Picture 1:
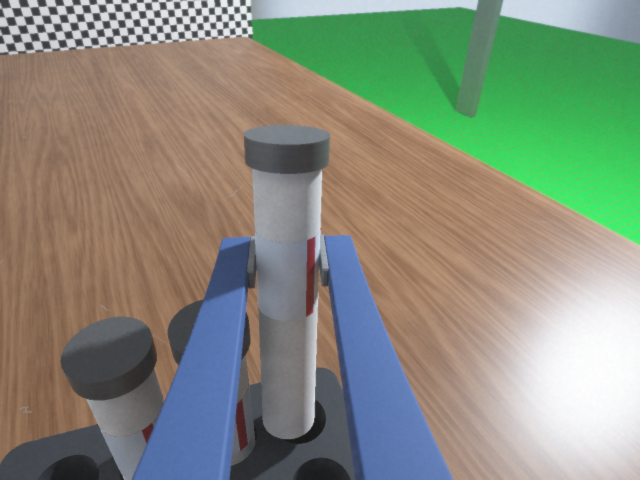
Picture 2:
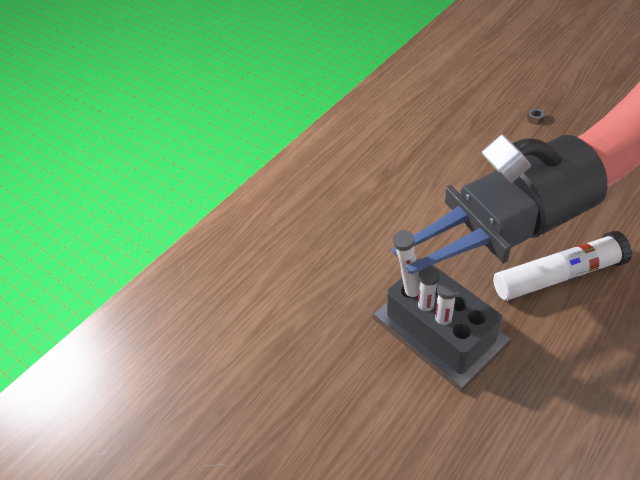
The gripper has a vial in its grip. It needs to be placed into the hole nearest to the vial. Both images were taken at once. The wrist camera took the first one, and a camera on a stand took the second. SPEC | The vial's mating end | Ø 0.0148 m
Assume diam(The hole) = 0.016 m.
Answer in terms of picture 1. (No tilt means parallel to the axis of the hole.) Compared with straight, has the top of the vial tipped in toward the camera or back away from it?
It has tipped 9 degrees back away from the camera.
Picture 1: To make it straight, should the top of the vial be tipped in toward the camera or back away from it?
It should be tipped 9 degrees in toward the camera.
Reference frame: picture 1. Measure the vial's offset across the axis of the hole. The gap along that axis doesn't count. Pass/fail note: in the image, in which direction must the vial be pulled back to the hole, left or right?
Right
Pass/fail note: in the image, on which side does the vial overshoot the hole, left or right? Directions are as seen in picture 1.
Left
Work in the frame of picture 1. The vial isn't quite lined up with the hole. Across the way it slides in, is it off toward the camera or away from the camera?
toward
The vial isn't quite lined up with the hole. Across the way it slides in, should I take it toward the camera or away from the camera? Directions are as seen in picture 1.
away
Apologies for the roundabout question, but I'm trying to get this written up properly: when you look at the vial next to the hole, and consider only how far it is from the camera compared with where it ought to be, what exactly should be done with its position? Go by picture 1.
Move it farther from the camera
